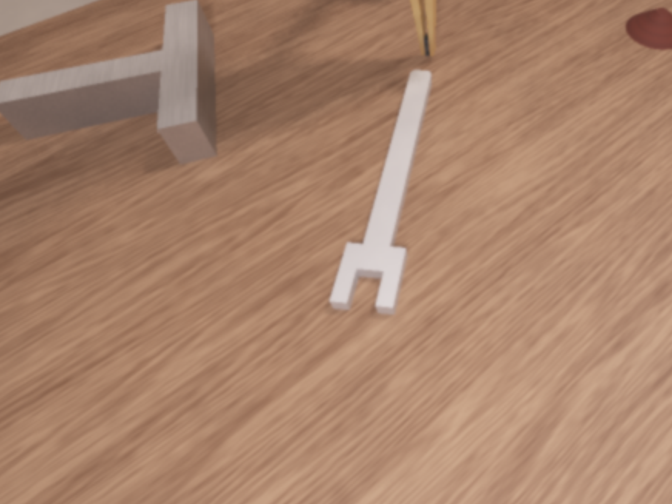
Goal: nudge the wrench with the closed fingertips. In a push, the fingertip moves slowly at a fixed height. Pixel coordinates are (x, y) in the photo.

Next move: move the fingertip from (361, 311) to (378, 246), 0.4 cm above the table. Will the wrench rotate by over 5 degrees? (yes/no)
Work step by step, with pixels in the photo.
In the photo, it goes mostly up.
The center of mass is at (394, 182).
The push's line passes through the center of mass.
Pushing up, through the center of mass, slides it with almost no turn.
Answer: no
